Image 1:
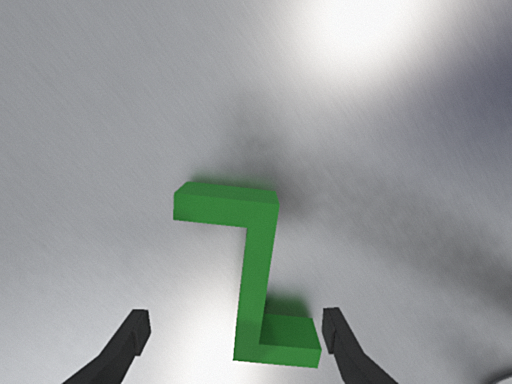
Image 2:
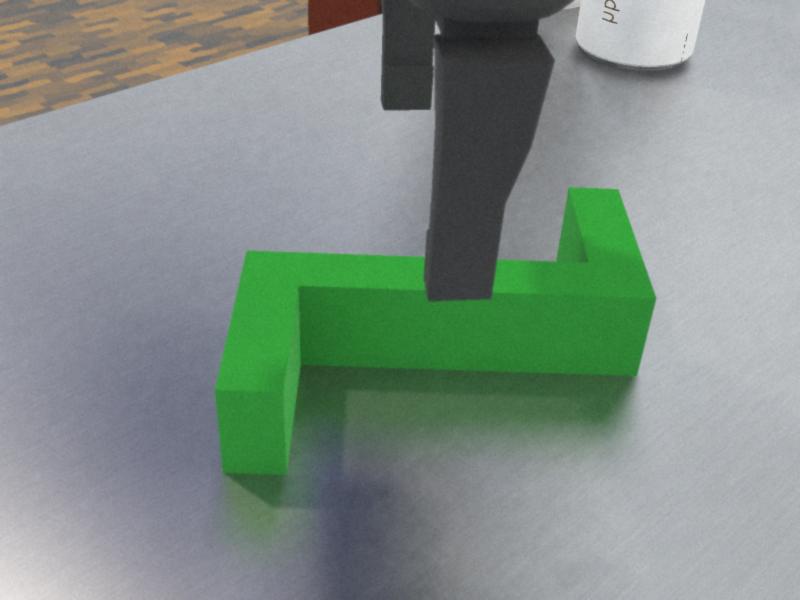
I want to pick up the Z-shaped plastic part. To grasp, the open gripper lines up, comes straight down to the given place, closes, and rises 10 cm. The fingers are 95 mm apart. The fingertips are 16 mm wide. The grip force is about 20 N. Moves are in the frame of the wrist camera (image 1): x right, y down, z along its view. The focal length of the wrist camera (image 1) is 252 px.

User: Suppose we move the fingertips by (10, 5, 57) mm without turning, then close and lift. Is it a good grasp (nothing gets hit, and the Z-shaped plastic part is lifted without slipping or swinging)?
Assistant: Yes

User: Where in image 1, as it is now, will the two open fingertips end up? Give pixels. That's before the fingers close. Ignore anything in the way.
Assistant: (194, 290) and (316, 289)
